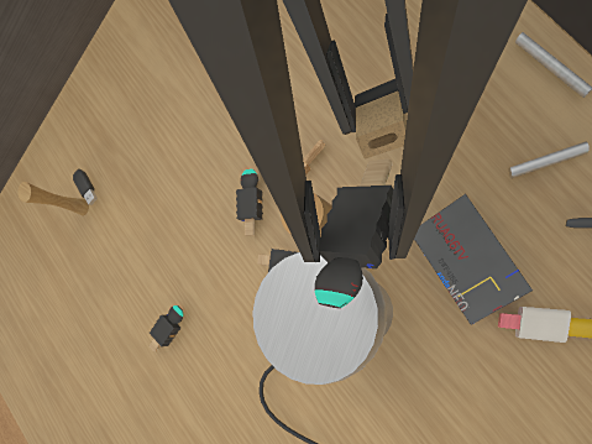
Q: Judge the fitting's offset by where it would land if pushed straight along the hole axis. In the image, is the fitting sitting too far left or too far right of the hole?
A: Left

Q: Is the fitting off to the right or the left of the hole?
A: It's off to the left.

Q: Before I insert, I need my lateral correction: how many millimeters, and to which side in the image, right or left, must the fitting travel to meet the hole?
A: 1 mm, right

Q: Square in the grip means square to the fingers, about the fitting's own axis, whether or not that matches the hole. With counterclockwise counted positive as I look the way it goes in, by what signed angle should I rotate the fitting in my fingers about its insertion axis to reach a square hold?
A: -24°

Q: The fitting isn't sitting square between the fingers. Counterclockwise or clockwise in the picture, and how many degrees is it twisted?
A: Counterclockwise, 24°

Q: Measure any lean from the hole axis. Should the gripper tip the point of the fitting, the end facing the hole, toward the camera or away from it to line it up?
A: Away from it

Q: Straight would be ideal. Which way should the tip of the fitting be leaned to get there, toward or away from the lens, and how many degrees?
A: Away from the lens, 5°

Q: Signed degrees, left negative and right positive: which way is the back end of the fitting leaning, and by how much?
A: -20°

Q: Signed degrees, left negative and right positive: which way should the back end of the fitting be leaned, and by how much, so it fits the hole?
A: +20°

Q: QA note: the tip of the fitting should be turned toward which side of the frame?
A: Left
